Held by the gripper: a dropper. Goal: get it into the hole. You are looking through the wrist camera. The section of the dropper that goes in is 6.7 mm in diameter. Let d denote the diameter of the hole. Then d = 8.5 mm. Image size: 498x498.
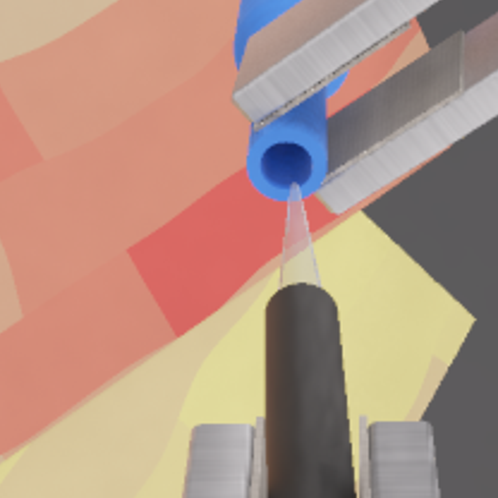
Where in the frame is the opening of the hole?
(286, 166)
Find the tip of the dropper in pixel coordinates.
(294, 186)
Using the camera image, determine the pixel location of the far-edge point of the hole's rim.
(285, 189)
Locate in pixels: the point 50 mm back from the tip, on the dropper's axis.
(303, 361)
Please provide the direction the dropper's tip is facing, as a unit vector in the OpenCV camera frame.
[-0.07, -0.48, 0.87]
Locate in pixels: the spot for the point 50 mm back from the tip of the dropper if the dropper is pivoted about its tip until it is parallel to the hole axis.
(286, 367)
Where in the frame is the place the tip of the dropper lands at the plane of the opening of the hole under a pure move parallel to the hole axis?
(295, 166)
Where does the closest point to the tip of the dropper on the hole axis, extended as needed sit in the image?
(285, 186)
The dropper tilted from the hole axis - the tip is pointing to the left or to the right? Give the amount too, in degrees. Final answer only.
left, 2°
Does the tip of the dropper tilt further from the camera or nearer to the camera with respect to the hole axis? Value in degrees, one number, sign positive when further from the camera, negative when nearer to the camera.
1
